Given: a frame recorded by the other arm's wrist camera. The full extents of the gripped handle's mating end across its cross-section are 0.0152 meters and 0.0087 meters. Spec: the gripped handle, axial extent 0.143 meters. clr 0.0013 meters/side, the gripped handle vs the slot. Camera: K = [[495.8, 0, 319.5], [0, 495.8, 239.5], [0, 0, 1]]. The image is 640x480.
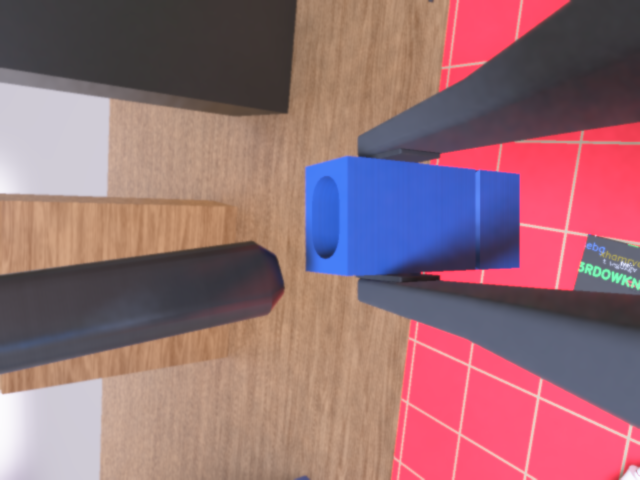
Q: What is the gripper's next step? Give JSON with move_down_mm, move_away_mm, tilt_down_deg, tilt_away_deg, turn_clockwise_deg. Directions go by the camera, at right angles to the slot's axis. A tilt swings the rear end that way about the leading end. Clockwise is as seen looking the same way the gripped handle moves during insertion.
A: {"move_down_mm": -11.8, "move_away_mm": -0.6, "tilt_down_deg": -7, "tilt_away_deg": 0, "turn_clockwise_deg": 20}
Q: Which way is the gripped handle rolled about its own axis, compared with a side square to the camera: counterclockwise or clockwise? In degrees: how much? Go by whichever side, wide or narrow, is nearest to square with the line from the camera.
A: Counterclockwise, 12 degrees
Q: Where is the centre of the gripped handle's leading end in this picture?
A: (276, 274)
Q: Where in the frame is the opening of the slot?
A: (325, 217)
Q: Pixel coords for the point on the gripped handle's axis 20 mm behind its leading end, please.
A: (177, 292)
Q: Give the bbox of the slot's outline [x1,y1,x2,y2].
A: [312, 175, 339, 258]
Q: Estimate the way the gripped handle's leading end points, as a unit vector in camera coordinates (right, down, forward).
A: [0.85, -0.12, 0.51]
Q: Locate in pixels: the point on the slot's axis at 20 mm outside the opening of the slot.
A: (236, 215)
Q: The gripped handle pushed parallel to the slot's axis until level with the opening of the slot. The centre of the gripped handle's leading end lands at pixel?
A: (323, 272)
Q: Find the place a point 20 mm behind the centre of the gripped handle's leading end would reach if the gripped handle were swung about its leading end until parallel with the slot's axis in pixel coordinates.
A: (176, 278)
